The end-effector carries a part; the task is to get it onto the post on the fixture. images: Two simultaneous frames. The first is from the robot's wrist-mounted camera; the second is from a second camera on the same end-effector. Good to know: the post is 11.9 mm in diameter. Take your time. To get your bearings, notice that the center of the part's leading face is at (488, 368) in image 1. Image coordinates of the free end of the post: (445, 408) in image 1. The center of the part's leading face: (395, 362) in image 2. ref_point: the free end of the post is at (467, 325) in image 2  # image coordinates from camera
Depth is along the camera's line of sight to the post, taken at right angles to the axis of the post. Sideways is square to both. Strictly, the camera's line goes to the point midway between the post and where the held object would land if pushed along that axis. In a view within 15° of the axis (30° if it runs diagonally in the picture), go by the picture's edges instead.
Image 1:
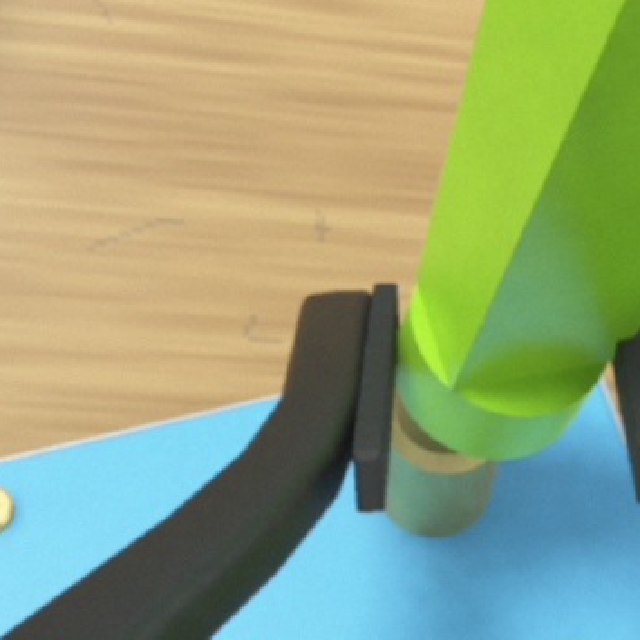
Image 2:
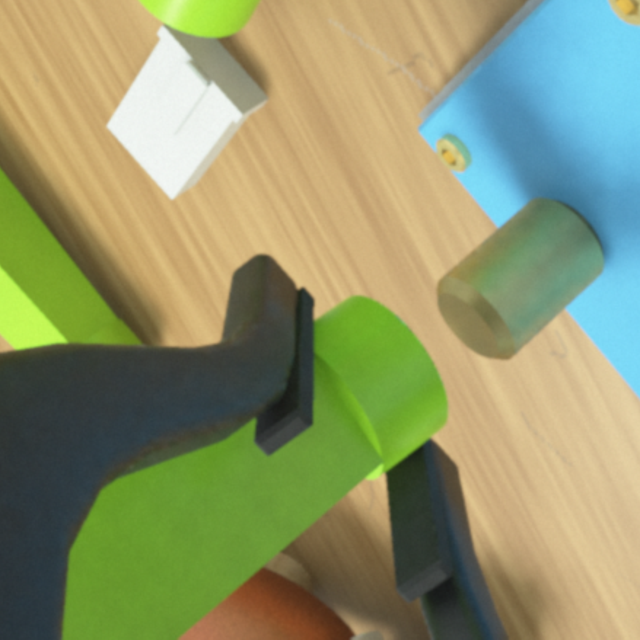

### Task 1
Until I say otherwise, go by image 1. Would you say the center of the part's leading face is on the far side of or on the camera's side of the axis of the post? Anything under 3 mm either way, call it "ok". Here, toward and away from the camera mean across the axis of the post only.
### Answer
ok

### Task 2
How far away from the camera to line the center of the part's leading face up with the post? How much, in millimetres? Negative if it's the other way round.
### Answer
0.5

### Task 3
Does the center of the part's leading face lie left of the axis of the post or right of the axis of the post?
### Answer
Right

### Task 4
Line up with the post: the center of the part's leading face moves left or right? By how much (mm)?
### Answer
Left, 3.1 mm

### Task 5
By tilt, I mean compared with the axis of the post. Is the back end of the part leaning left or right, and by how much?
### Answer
Right, 8°

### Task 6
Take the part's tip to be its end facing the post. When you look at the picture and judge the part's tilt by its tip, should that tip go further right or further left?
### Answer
The tip should go further right.

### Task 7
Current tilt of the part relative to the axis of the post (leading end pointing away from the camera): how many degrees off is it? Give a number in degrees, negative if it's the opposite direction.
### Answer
1

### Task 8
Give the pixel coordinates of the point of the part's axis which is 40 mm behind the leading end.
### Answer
(625, 104)

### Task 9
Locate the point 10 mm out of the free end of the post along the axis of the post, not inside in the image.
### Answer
(454, 356)

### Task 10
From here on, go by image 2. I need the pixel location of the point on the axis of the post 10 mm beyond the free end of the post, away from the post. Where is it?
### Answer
(403, 383)

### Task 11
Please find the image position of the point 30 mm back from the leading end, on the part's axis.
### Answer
(162, 527)

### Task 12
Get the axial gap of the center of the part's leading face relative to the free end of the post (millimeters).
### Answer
9.9 mm

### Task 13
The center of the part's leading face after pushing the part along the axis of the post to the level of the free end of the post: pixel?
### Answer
(458, 305)

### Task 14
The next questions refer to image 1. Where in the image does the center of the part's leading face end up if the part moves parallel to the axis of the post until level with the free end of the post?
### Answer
(477, 420)

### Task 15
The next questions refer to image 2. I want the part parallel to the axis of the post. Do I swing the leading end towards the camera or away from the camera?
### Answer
Towards

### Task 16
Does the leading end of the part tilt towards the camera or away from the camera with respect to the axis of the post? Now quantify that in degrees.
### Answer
Away, 5 degrees
